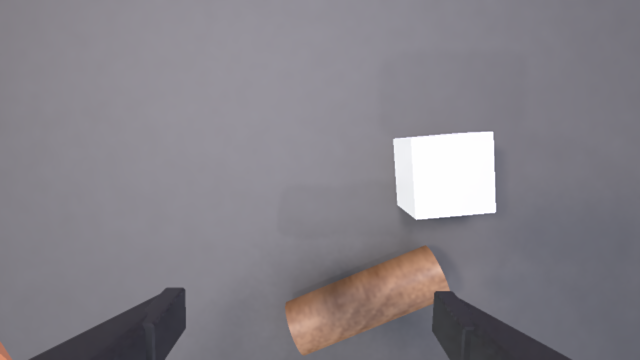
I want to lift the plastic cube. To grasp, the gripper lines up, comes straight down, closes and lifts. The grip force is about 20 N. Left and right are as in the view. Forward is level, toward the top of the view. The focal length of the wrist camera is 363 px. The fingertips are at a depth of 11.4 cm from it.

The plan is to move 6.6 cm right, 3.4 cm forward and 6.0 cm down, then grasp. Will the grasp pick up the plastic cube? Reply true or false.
true

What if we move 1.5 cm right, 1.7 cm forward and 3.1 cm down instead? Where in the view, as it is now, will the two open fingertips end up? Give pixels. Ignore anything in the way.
(249, 230) and (445, 234)

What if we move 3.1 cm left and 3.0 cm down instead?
(133, 273) and (329, 275)

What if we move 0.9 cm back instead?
(187, 334) and (431, 337)
